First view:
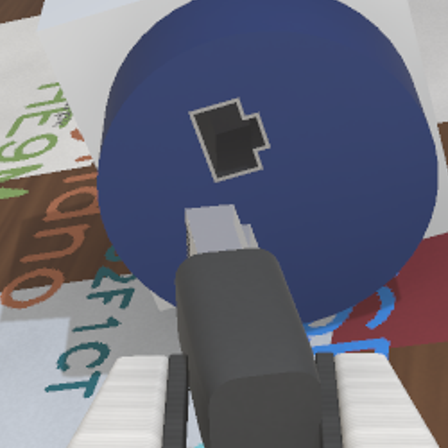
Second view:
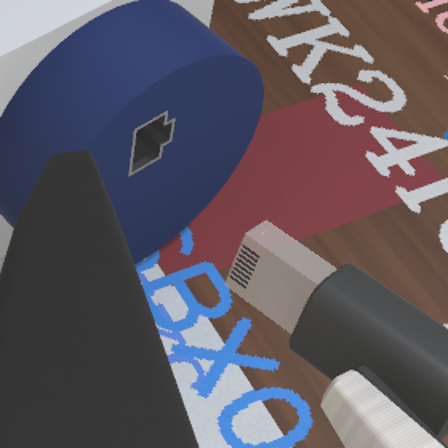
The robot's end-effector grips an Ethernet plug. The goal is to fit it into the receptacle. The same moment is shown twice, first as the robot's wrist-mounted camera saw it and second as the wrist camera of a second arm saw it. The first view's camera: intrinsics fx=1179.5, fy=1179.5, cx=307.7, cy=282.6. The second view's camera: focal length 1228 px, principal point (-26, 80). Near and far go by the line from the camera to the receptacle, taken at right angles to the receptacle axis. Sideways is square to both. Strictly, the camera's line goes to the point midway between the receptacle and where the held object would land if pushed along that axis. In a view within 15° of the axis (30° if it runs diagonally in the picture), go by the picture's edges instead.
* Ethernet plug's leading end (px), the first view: (210, 243)
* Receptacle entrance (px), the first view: (226, 141)
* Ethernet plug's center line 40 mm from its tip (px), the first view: (264, 421)
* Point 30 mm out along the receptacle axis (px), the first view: (231, 244)
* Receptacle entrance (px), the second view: (148, 143)
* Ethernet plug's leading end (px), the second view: (244, 251)
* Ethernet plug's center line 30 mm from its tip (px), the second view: (397, 361)
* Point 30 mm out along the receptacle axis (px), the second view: (263, 250)
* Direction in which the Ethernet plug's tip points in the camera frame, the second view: [-0.69, -0.50, 0.52]
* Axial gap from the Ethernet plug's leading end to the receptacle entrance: 28.4 mm
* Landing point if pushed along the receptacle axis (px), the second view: (135, 150)
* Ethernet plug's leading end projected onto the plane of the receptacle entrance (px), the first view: (208, 145)
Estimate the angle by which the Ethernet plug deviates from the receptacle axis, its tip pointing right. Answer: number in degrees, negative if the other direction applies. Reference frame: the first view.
-8
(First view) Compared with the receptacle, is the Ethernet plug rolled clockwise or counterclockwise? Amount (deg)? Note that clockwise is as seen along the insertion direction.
Clockwise, 17°
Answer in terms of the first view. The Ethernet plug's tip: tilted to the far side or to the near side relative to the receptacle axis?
Far side
